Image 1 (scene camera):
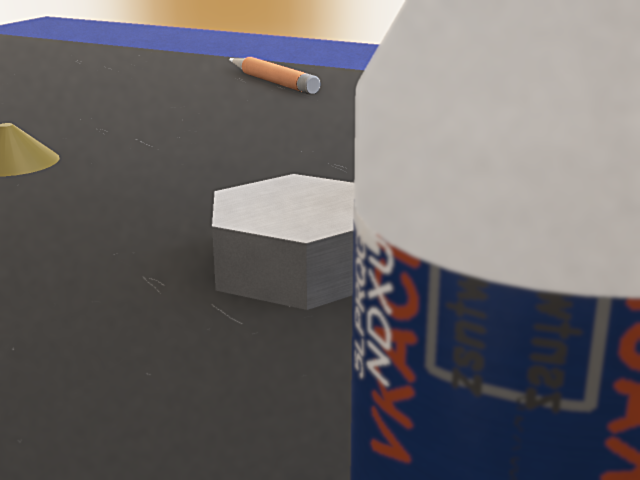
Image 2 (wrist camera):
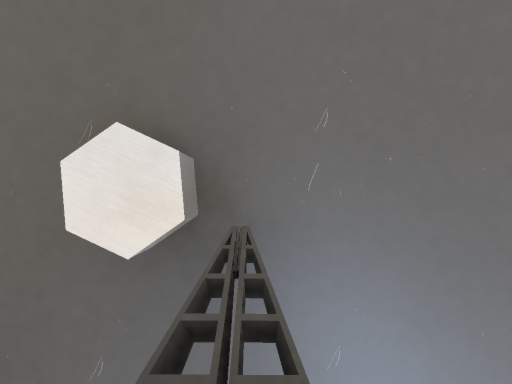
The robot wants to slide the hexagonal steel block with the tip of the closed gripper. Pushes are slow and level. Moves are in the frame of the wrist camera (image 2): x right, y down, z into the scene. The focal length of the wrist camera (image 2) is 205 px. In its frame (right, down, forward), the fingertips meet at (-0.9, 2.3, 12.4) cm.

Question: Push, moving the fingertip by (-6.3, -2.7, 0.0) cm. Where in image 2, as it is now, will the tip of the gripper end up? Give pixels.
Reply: (137, 186)

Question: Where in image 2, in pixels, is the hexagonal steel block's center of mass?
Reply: (136, 190)

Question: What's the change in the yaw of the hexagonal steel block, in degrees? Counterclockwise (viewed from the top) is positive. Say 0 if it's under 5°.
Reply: 0

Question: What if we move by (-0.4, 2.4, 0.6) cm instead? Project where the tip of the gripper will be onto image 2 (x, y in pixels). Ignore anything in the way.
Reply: (235, 266)

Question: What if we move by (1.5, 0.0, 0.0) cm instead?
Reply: (266, 230)
